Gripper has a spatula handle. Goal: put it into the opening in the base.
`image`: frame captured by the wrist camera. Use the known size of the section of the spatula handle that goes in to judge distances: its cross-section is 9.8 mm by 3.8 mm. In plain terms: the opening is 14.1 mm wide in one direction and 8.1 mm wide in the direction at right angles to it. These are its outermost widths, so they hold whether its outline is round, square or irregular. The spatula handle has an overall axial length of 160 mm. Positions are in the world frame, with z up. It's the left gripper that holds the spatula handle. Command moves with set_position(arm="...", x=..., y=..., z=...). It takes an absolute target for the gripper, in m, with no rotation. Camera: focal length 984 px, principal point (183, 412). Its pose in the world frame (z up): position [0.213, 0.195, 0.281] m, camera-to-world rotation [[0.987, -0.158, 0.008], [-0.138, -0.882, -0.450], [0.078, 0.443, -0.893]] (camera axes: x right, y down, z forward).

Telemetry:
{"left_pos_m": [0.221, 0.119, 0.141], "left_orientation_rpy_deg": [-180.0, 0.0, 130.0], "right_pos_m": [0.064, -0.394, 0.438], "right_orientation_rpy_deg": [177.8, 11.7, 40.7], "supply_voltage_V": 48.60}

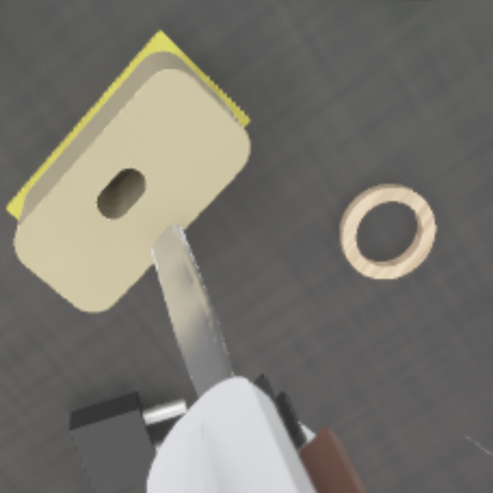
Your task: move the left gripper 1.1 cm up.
set_position(arm="left", x=0.221, y=0.119, z=0.152)
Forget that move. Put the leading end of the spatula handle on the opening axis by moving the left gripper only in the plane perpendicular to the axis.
set_position(arm="left", x=0.212, y=0.131, z=0.141)
